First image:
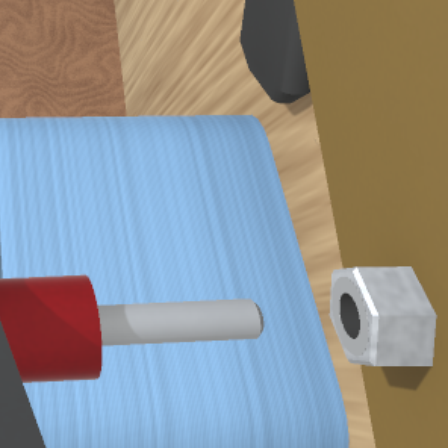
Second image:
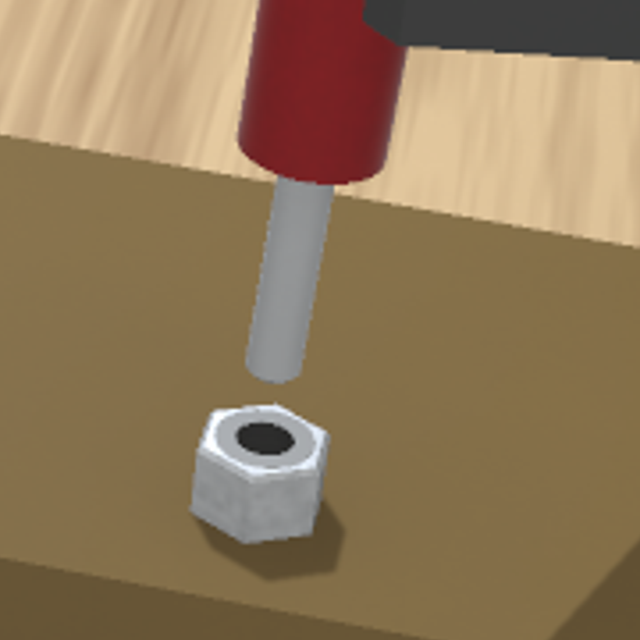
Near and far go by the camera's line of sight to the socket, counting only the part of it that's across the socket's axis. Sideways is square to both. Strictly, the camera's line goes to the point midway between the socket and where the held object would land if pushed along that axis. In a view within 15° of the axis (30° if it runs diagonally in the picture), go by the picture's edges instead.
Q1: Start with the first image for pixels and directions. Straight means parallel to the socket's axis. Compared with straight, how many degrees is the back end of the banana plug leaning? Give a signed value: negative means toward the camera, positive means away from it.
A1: -2°
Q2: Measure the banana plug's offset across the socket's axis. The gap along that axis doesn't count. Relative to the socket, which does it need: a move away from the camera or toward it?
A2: toward
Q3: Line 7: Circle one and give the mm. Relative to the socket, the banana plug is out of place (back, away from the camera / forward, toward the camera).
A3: Back, away from the camera, 3.6 mm
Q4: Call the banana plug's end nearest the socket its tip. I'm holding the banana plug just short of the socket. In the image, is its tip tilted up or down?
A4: Up
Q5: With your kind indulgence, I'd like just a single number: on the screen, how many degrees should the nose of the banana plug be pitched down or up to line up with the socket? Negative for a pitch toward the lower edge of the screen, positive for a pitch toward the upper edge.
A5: -2°
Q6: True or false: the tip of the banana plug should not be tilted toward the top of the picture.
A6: True
